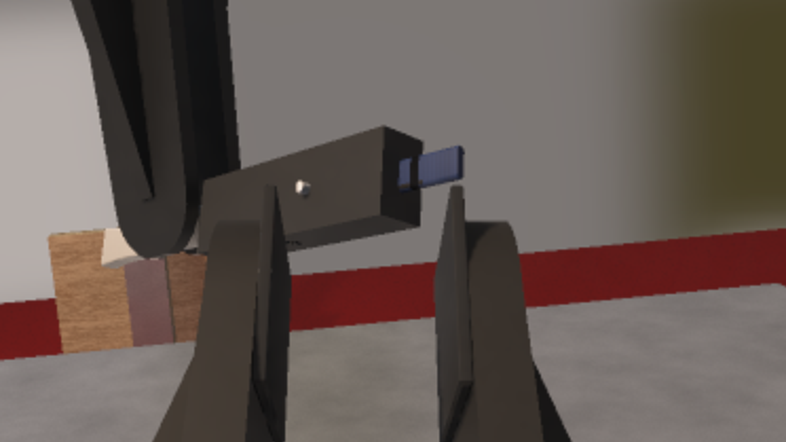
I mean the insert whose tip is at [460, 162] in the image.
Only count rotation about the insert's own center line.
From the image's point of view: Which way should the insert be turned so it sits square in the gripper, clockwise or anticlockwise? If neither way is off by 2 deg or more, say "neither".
Anticlockwise
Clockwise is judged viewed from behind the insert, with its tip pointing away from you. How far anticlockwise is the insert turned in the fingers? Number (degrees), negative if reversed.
15
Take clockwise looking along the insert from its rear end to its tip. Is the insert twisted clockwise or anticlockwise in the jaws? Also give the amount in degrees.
15 deg anticlockwise
